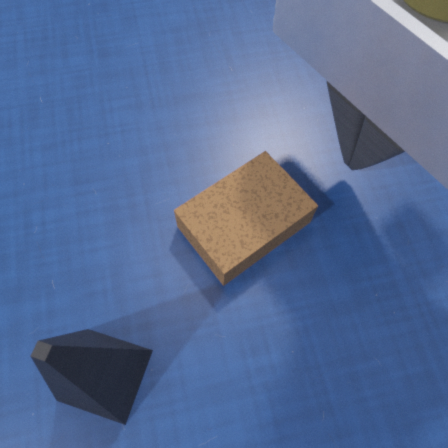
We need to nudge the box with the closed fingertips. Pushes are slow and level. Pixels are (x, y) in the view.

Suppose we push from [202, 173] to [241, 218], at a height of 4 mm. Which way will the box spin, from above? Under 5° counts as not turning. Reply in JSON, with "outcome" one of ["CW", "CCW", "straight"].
{"outcome": "straight"}
